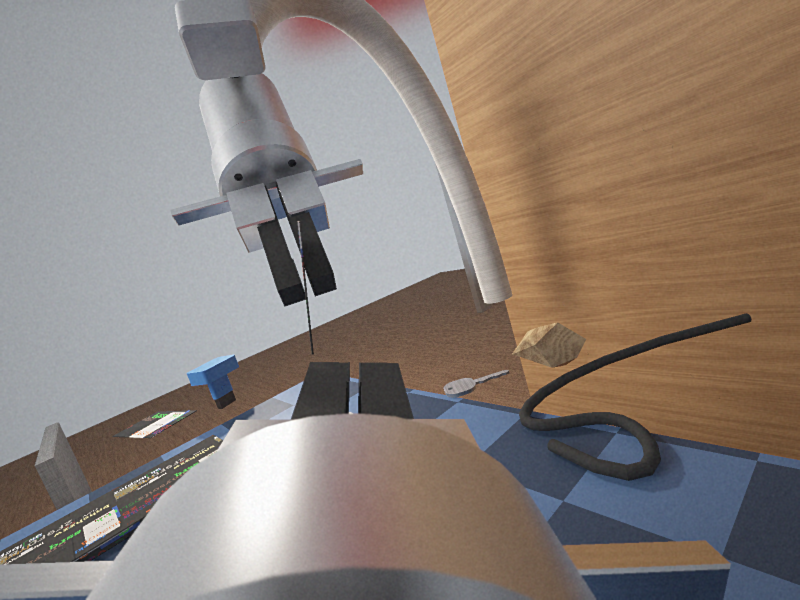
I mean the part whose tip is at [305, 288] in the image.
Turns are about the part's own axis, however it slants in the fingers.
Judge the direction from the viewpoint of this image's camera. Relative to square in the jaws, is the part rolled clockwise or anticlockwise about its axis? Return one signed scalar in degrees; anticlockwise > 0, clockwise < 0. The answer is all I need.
-13

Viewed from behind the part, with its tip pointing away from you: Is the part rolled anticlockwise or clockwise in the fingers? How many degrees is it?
13 degrees anticlockwise
